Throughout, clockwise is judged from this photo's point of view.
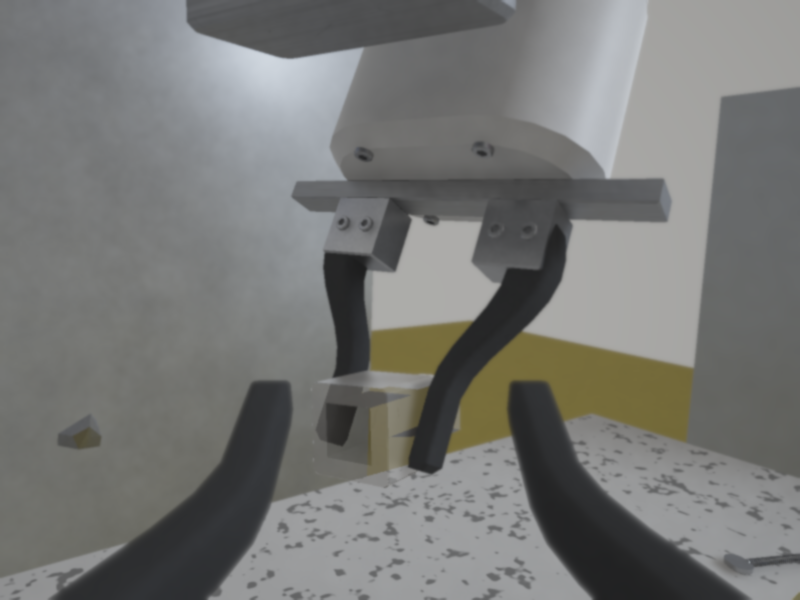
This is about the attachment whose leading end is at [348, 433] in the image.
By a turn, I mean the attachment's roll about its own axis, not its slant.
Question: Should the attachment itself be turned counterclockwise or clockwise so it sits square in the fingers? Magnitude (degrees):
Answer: clockwise, 6 deg
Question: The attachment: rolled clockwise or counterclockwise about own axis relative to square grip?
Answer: counterclockwise
